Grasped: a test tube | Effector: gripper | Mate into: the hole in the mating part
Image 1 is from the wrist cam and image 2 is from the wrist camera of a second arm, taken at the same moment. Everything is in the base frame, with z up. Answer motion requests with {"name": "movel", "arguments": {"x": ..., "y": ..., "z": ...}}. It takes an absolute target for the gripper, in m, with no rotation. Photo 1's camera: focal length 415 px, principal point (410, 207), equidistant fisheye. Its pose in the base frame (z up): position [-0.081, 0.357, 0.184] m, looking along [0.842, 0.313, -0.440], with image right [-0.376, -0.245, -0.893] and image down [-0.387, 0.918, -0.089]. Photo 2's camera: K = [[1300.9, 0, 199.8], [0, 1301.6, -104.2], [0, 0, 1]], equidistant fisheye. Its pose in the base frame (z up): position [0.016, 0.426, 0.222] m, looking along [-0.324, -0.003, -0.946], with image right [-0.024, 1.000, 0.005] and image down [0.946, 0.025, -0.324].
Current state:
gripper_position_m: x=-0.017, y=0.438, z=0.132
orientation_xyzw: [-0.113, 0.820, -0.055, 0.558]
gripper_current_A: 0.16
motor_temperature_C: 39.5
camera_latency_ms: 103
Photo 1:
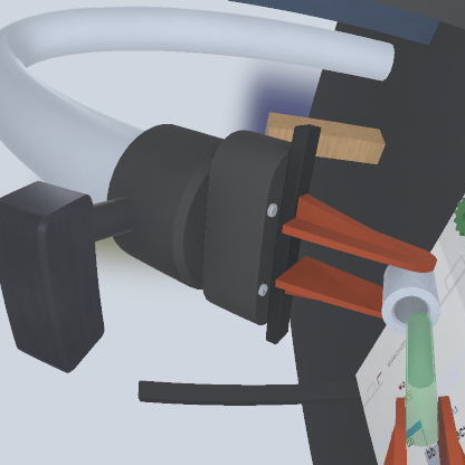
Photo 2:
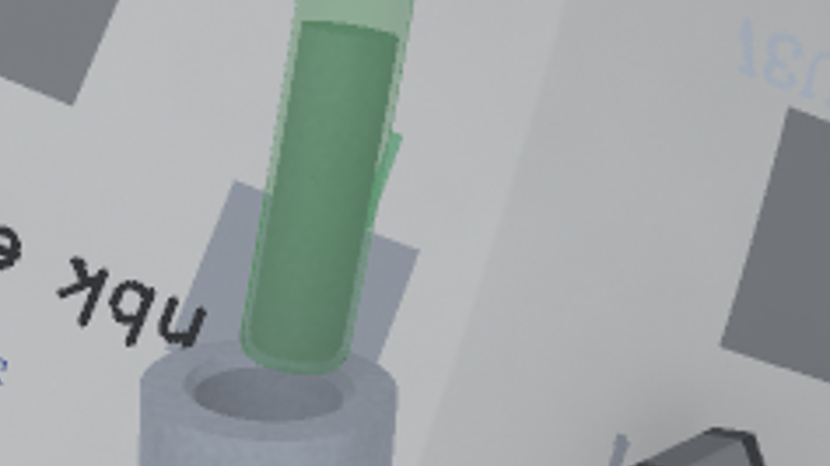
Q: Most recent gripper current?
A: 0.16 A

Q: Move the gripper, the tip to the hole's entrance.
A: {"name": "movel", "arguments": {"x": -0.015, "y": 0.436, "z": 0.135}}
